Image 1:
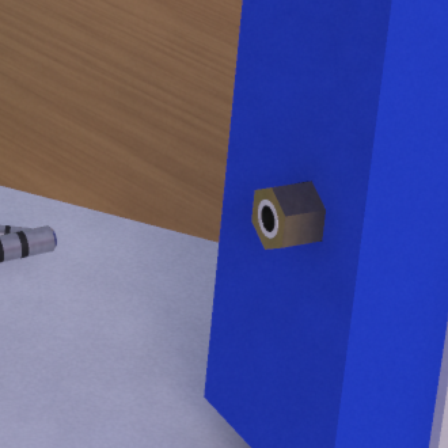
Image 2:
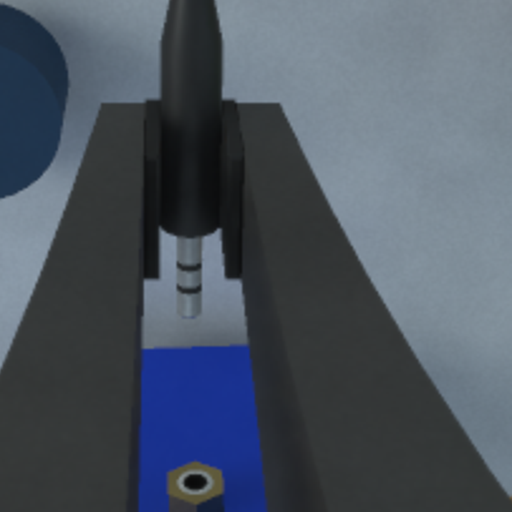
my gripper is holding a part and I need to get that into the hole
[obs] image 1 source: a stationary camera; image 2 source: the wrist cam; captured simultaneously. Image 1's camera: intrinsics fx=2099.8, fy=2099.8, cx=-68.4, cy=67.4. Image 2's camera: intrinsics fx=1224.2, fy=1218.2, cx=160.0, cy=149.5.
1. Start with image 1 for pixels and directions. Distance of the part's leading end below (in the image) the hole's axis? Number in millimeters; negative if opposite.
-2.2
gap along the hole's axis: 32.9 mm
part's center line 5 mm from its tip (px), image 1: (18, 245)
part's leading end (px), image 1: (53, 237)
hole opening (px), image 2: (195, 482)
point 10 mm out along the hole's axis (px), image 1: (204, 229)
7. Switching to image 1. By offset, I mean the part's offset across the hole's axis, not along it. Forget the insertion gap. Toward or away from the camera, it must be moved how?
Away from the camera
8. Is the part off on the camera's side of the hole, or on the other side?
the camera's side
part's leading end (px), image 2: (188, 314)
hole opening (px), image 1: (268, 218)
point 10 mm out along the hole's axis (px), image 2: (193, 431)
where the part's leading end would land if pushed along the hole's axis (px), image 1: (270, 202)
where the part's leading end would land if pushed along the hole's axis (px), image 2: (195, 493)
